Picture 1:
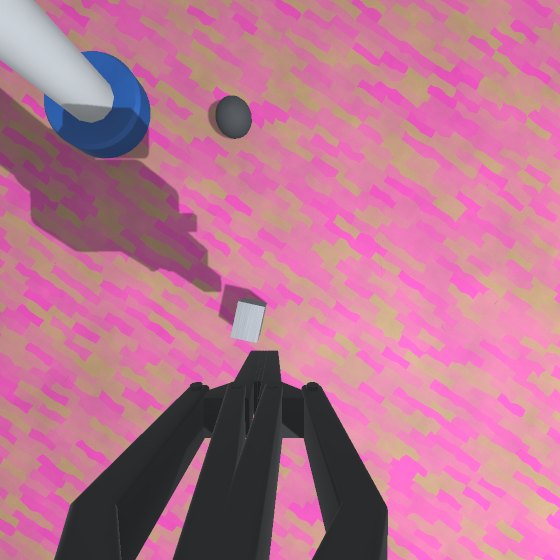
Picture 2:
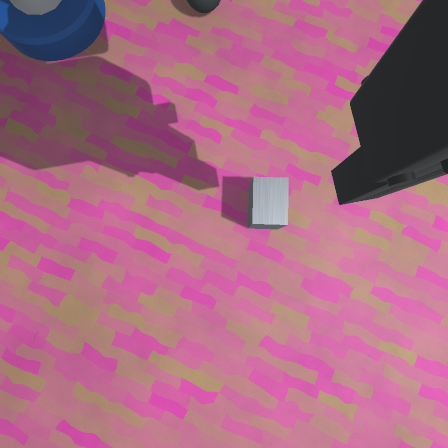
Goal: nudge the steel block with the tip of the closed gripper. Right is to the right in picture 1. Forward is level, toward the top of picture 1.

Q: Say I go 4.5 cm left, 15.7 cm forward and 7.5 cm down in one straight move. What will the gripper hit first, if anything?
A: Nothing
